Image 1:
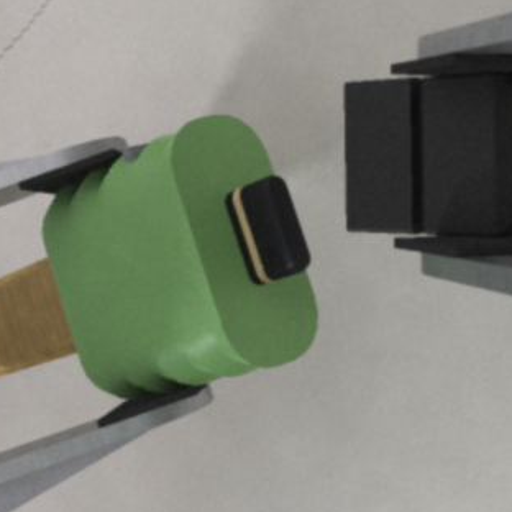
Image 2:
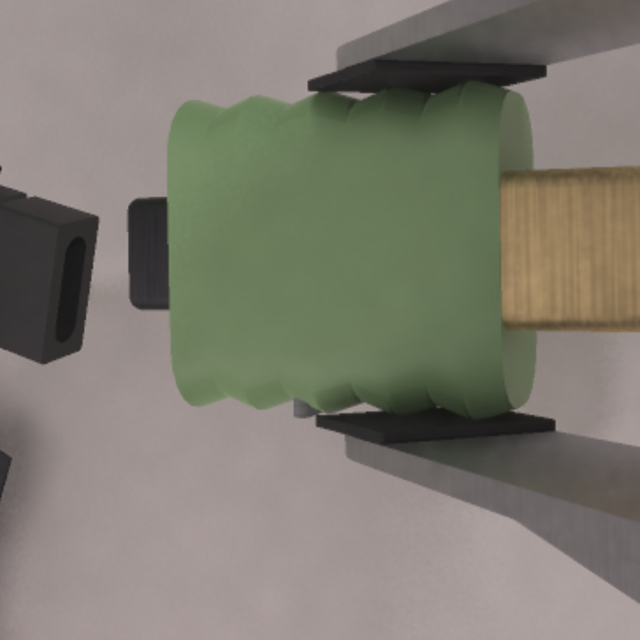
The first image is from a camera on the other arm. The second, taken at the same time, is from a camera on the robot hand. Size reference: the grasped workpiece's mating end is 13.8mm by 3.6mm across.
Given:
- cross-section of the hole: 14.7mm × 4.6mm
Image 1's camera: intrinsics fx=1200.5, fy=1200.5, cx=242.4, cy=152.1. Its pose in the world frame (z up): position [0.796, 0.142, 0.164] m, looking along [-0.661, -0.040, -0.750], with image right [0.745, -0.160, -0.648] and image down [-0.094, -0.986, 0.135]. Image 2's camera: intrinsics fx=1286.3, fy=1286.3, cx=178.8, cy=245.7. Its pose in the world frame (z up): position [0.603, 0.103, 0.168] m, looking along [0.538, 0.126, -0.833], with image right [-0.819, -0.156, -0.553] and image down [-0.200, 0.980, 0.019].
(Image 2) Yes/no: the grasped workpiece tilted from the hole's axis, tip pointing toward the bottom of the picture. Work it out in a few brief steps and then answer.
Tip at x=135, y=253
50 mm back along its center line: x=550, y=249
If it were straight, that would be at x=528, y=383
The difference has a component of 134.7 px toward the top of the picture
At about 9.51 px/mm, that's 134.7 / 9.51 = 14.2 mm
Its rear end leans asin(14.2 / 50) = 16° that way, so its tip points toward the bottom of the picture
So: Yes

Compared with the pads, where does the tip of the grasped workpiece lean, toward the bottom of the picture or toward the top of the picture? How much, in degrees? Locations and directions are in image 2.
Up, 1 degree

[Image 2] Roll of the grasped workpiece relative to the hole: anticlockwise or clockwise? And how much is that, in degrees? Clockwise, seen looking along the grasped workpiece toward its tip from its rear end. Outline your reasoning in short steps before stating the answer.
Across its tip, its midline runs from x=134, y=201 to x=136, y=306
Matched to the hole, that would run from x=130, y=201 to x=140, y=305
So it's rolled about 9° clockwise
So: Clockwise, 9 degrees

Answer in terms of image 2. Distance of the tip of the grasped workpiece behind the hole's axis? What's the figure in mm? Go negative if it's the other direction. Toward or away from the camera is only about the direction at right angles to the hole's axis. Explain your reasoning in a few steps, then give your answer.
Image 2: tip at x=135, y=253, hole at x=70, y=290
Image 1: tip at x=289, y=222, hole at x=367, y=156
Let g be the gap along the axis, d the offset away from image 2's camera, and s the offset downward in image 2
s ≈ -7.0 mm
In image 2 it looks 6.0 mm out along the axis: 0.84 g + 0.53 d + 0.01 s = 6.0
In image 1 it looks 10.5 mm out along the axis: 0.78 g - 0.58 d + 0.22 s = 10.5
Solving: g = 11.0 mm, d = -6.0 mm
So: -6.0
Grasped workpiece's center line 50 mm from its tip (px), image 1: x=93, y=295
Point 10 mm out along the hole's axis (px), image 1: x=309, y=157
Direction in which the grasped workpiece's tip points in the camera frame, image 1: [0.62, -0.28, -0.73]
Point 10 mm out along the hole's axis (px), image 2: x=133, y=312
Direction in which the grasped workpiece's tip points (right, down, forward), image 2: [-0.89, 0.01, 0.46]
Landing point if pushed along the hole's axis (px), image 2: x=64, y=230
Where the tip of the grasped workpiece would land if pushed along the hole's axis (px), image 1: x=352, y=224
